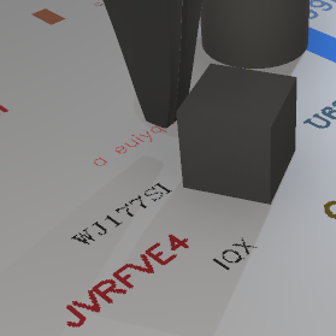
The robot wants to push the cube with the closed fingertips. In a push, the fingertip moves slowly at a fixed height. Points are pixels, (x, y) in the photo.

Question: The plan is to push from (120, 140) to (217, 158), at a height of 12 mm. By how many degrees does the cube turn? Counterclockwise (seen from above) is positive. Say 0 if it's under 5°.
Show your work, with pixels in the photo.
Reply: In the photo, it goes mostly right.
The center of mass is at (239, 132). Projected to the push's height, it's at (240, 148).
The push's line passes below the center of mass.
Pushing right, below the center of mass, turns it counterclockwise.
Answer: 21
